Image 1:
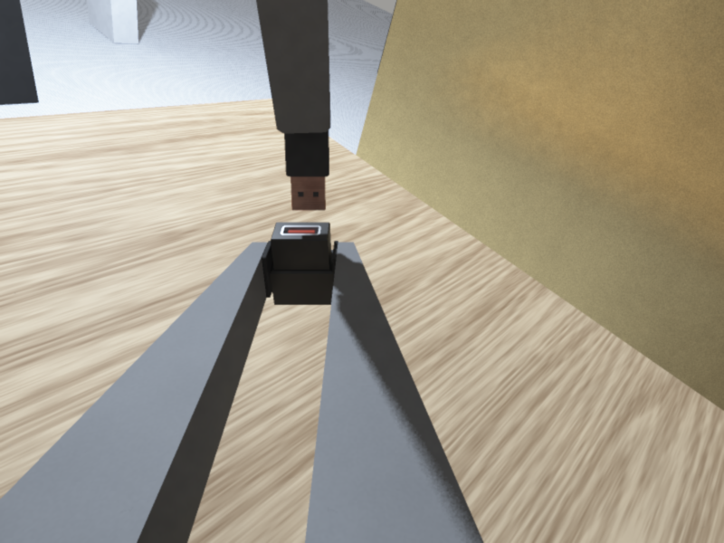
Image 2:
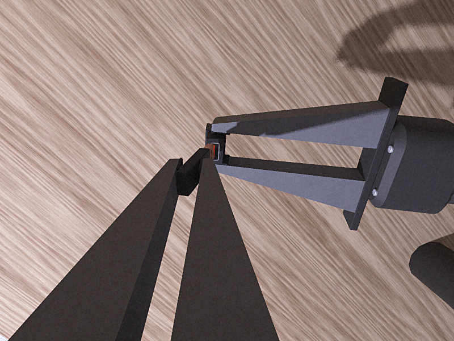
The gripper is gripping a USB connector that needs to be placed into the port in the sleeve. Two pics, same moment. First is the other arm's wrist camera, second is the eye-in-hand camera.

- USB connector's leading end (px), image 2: (210, 151)
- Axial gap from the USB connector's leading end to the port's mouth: 7.3 mm
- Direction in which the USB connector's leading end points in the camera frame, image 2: [0.27, -0.42, 0.87]
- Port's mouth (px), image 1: (301, 230)
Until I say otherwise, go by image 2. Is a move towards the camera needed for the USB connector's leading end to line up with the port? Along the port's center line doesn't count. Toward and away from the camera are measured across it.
No
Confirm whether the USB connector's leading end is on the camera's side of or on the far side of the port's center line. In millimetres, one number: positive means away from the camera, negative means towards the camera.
-3.0
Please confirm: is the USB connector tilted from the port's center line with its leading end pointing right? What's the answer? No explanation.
Yes
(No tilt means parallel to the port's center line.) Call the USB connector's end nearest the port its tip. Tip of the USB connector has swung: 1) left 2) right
2
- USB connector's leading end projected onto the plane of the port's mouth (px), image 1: (310, 226)
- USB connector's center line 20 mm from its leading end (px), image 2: (201, 162)
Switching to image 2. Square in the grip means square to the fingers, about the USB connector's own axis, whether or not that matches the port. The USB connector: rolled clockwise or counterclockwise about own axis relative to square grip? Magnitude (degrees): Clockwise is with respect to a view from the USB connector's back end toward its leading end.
0.3° clockwise
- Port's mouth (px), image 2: (214, 151)
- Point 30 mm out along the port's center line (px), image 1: (293, 150)
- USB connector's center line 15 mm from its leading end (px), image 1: (307, 166)
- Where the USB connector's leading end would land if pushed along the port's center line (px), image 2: (211, 147)
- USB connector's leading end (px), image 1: (308, 209)
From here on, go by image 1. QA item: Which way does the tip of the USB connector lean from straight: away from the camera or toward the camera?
The tip leans 15.5° toward the camera.
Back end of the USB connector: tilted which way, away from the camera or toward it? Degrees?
Away from the camera, 15.5°
